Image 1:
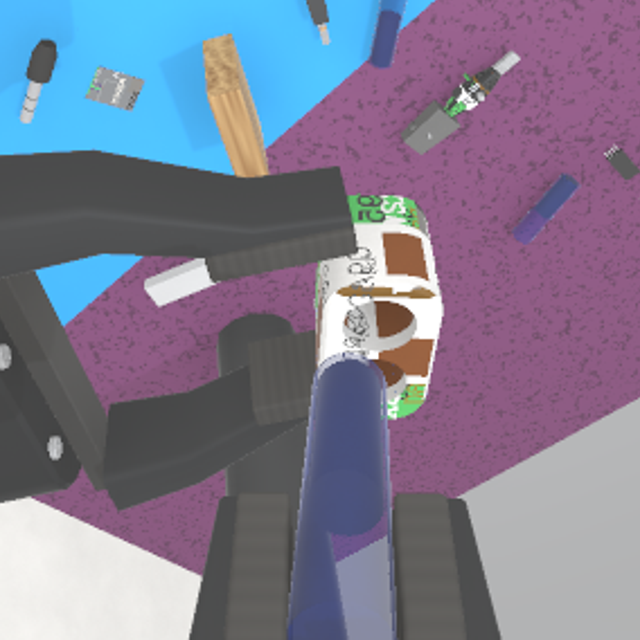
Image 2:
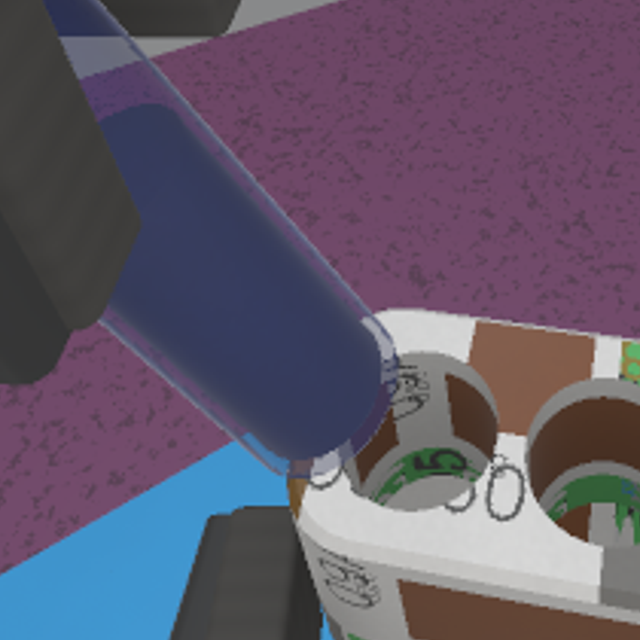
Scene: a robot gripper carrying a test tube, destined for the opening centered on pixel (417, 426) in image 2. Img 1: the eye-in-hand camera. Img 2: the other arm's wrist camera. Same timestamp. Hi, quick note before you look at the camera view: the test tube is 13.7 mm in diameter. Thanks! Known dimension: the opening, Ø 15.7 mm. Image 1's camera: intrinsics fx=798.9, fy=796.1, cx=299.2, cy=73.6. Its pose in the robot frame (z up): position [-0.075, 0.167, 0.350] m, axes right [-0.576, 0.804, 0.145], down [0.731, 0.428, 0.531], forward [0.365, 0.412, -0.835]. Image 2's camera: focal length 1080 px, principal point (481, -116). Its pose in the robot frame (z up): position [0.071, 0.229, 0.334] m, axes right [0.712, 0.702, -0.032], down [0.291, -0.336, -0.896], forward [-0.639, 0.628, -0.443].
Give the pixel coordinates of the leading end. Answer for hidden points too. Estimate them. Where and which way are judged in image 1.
(349, 382)
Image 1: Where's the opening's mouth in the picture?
(379, 326)
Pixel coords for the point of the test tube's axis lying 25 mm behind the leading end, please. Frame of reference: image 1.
(346, 475)
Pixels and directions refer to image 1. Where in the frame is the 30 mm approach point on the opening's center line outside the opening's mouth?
(393, 461)
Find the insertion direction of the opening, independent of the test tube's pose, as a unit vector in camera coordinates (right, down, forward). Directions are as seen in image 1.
[0.00, -0.53, 0.85]
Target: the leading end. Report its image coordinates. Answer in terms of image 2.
(328, 396)
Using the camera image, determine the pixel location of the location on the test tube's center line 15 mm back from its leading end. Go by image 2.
(232, 300)
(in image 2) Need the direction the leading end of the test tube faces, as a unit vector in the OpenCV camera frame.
[0.40, 0.74, 0.54]
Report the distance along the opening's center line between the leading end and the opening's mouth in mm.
17 mm
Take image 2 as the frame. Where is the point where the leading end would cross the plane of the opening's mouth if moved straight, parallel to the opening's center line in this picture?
(354, 499)
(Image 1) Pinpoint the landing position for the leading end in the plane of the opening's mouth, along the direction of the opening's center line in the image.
(345, 312)
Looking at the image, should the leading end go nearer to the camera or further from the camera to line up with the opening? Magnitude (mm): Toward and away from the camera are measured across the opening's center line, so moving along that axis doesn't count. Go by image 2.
5 mm further
